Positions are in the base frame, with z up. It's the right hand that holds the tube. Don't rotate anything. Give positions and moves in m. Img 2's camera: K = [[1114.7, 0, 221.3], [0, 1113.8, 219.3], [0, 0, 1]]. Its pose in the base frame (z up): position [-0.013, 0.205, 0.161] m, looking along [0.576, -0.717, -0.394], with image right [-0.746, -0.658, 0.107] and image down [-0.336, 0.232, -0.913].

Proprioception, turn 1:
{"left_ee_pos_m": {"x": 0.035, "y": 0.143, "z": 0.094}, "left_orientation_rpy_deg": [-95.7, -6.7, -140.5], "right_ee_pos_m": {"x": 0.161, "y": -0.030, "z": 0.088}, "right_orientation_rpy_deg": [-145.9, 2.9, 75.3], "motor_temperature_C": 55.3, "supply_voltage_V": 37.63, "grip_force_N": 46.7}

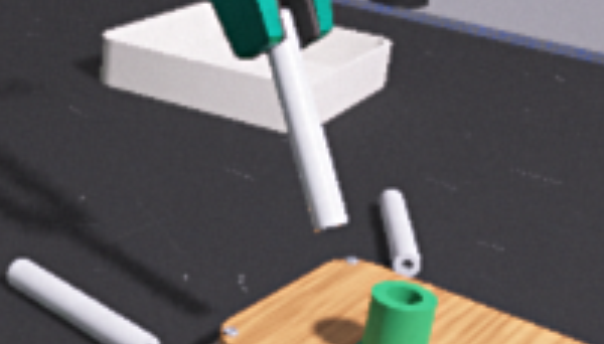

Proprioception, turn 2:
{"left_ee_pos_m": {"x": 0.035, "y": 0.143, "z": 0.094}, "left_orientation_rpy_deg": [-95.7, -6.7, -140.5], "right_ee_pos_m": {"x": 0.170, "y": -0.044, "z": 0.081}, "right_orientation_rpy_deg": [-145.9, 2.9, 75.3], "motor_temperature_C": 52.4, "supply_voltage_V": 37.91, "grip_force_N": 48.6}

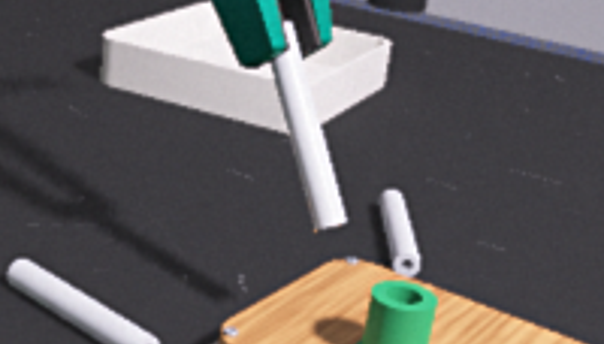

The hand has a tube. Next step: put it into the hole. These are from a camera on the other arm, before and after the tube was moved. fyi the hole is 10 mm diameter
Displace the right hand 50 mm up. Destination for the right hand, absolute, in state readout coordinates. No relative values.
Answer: {"x": 0.170, "y": -0.044, "z": 0.131}
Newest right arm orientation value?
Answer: [-145.9, 2.9, 75.3]
